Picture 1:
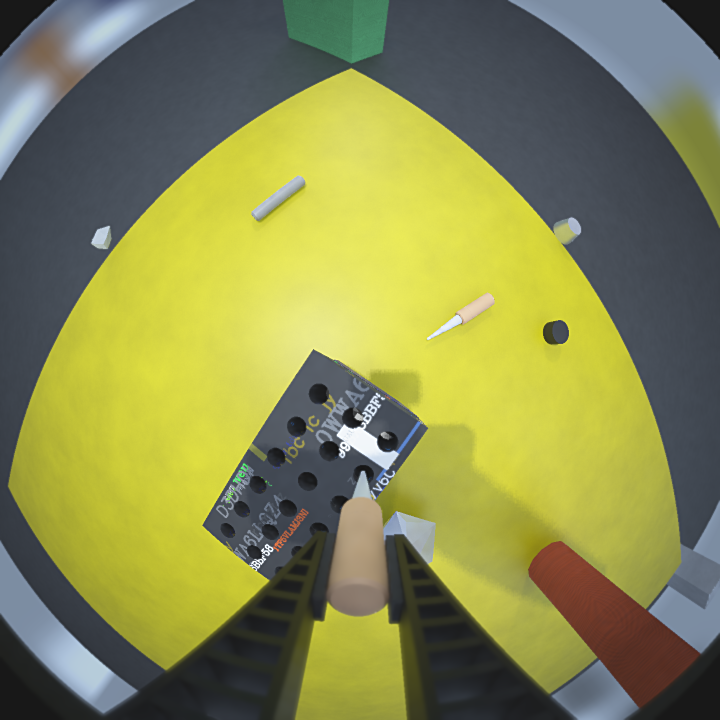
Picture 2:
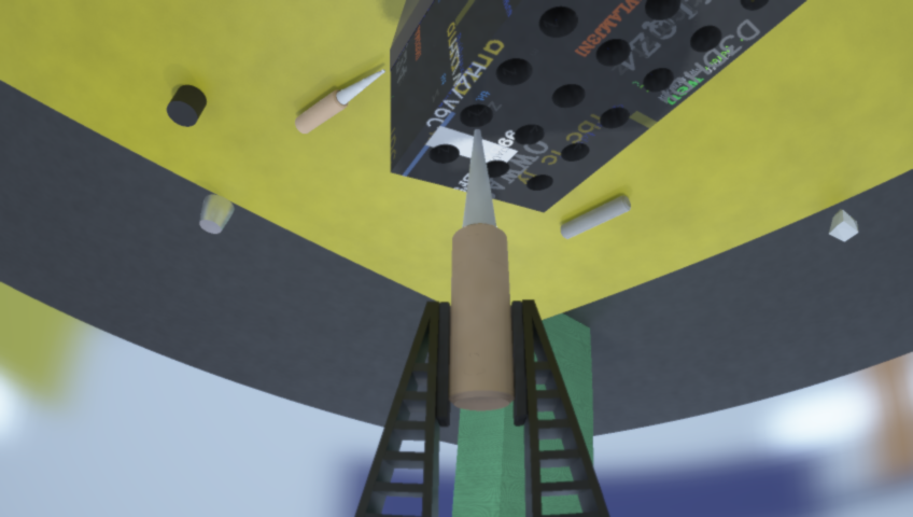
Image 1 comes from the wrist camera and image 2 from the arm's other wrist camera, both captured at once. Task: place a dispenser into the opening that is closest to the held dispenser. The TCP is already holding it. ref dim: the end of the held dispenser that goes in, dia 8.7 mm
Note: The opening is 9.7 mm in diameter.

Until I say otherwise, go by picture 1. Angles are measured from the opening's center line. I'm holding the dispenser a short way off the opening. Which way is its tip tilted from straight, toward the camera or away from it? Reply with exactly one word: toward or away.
toward
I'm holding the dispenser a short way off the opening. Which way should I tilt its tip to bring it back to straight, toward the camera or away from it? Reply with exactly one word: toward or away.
away
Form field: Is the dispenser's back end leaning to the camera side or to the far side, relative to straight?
The back end leans 4° to the far side.
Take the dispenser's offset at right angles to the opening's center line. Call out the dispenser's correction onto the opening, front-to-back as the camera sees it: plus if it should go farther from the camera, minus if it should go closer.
+2.2 mm
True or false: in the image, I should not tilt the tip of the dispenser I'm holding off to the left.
True
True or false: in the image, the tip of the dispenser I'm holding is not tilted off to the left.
False
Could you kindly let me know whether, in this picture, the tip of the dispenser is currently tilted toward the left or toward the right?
The tip is tilted toward the left.
